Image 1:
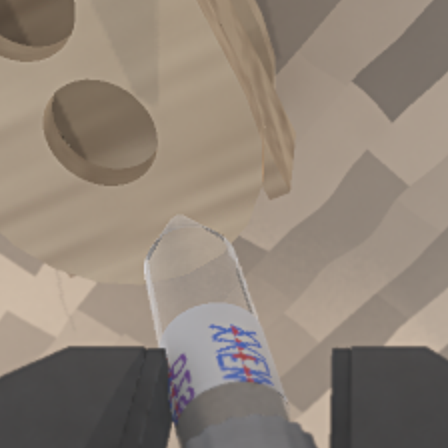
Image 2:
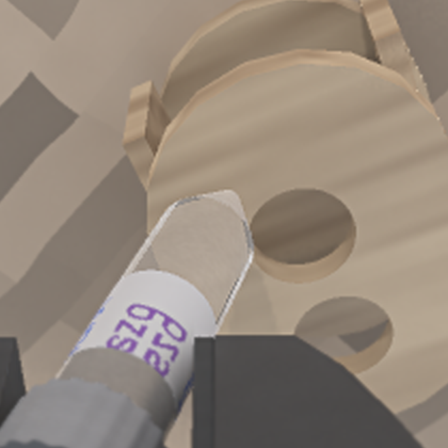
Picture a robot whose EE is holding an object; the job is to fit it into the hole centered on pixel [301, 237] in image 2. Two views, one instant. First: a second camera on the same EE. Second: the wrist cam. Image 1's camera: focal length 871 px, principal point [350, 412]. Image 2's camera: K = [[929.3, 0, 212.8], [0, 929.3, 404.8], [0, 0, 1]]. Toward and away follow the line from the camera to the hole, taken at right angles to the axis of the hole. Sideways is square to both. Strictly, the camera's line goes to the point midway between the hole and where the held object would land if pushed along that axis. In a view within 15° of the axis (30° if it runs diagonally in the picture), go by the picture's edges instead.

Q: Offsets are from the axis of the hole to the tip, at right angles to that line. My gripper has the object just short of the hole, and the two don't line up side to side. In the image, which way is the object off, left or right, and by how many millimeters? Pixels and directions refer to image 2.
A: Left, 8 mm
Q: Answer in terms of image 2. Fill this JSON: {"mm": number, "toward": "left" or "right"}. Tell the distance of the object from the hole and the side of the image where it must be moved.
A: {"mm": 8, "toward": "right"}
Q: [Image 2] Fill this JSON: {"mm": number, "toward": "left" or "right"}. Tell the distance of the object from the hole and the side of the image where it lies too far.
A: {"mm": 8, "toward": "left"}
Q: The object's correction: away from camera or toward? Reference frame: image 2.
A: Away from the camera.
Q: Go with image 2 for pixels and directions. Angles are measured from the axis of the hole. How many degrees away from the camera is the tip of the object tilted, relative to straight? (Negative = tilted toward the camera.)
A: 2°
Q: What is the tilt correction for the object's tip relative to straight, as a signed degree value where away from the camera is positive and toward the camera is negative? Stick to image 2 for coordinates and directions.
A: -2°
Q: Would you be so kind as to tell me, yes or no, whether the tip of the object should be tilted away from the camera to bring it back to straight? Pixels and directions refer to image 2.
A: No
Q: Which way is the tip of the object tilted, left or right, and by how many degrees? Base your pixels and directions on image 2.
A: Right, 16 degrees
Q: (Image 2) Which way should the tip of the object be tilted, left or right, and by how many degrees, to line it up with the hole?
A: Left, 16 degrees
